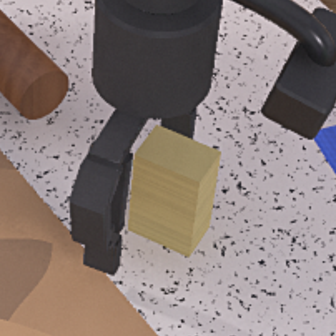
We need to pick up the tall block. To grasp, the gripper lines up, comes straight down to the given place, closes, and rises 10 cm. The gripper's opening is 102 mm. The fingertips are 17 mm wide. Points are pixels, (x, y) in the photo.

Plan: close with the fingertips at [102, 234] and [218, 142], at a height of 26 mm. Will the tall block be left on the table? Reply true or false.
false
